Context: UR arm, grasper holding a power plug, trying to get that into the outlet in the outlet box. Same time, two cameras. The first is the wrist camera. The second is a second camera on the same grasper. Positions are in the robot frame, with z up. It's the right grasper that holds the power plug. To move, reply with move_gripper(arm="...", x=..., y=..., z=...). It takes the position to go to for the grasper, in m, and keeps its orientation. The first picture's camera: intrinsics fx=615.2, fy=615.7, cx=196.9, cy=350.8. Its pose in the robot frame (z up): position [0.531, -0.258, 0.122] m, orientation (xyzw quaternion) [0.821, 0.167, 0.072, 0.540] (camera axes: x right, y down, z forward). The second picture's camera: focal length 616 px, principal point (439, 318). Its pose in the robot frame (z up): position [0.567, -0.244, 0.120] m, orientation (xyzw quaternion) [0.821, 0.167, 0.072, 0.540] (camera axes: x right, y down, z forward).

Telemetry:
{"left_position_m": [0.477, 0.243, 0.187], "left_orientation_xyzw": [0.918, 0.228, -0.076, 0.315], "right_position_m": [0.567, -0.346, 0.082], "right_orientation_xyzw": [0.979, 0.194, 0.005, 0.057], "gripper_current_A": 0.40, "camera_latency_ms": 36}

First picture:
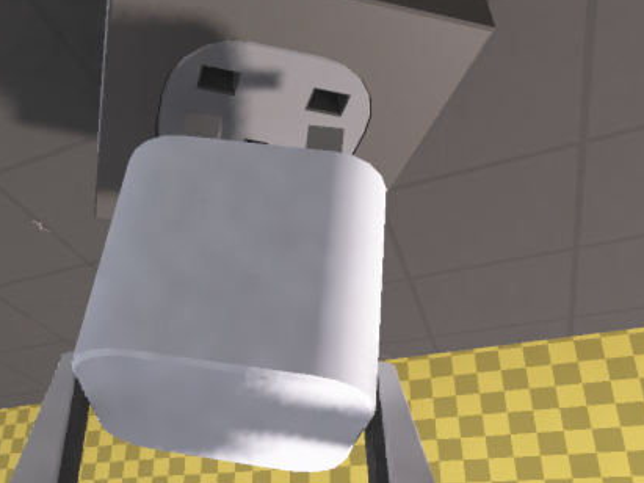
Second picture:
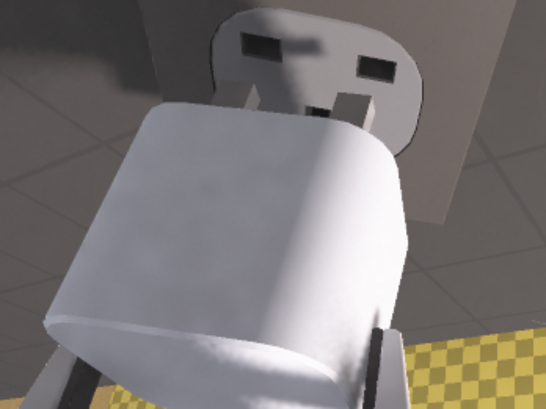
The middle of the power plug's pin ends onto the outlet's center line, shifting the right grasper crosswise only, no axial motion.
move_gripper(arm="right", x=0.567, y=-0.347, z=0.082)
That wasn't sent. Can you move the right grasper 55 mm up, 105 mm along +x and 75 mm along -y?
move_gripper(arm="right", x=0.672, y=-0.421, z=0.137)
